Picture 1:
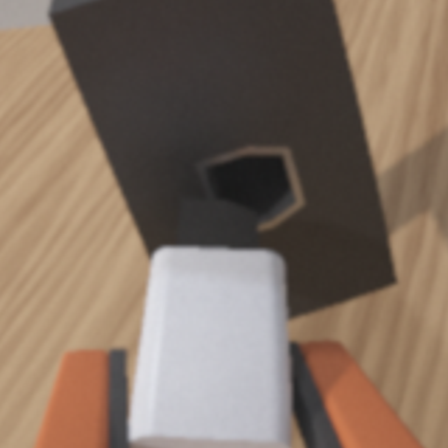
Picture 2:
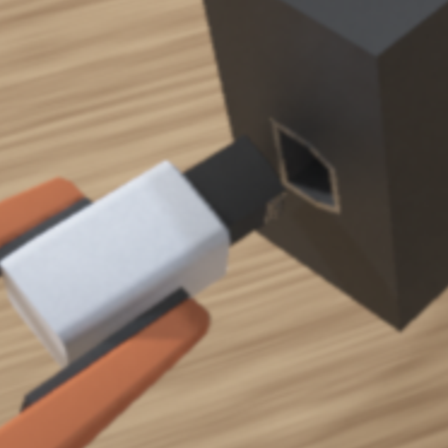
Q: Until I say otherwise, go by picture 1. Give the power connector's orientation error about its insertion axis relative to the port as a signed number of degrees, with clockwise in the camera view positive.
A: 19°
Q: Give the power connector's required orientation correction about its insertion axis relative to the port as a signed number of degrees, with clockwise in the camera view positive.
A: -19°
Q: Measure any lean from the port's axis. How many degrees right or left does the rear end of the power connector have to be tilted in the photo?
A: 8° right.
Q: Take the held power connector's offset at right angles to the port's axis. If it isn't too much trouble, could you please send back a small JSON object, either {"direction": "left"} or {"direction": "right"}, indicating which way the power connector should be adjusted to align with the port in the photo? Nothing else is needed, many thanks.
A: {"direction": "right"}
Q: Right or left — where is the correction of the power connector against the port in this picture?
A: Right
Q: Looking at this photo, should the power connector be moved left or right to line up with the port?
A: It should be moved right.
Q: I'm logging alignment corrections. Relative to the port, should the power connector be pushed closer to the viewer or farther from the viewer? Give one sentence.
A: It should be pushed closer to the viewer.
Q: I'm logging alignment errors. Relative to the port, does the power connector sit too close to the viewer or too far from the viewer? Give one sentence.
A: It sits too far from the viewer.
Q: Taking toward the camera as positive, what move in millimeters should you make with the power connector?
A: 3.7 mm
